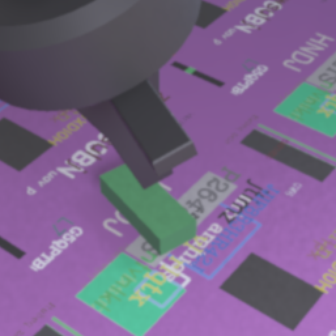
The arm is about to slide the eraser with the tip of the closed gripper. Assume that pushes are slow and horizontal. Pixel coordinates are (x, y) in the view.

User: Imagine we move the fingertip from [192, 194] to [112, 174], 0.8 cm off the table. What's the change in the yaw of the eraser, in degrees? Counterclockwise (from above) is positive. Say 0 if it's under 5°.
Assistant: 24
